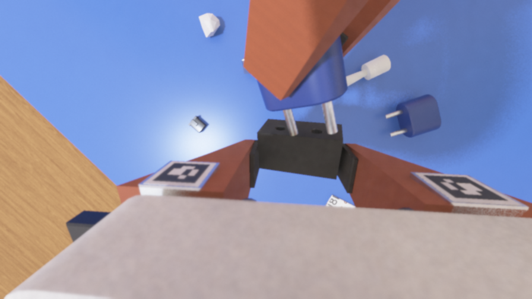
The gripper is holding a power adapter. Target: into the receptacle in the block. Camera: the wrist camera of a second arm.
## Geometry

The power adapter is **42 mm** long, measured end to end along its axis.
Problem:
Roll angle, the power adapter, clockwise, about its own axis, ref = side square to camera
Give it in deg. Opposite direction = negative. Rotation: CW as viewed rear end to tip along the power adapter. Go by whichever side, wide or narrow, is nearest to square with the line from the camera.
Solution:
+27
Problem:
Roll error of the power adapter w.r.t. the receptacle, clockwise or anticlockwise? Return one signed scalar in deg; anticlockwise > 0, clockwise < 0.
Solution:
-17
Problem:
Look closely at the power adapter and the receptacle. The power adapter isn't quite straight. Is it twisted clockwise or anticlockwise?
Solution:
clockwise
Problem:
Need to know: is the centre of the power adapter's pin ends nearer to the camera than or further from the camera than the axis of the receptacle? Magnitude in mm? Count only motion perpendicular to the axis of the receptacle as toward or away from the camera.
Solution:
Nearer, 11.9 mm
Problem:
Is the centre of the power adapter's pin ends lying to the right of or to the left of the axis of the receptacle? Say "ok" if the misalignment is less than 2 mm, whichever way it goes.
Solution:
Right
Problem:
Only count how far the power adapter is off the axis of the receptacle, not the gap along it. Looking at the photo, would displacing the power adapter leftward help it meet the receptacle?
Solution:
Yes
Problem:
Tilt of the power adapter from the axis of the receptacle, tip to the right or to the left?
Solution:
Right
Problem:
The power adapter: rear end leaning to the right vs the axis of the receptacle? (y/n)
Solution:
No
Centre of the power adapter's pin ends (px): (312, 133)
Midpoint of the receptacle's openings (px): (298, 129)
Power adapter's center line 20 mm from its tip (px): (301, 91)
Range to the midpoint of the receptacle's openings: 10.7 cm
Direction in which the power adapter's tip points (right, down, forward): [0.31, 0.86, 0.39]
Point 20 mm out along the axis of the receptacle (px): (300, 91)
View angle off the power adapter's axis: 67 deg
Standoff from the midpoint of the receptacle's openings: 3.3 mm
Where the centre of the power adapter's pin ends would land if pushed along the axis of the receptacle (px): (311, 140)
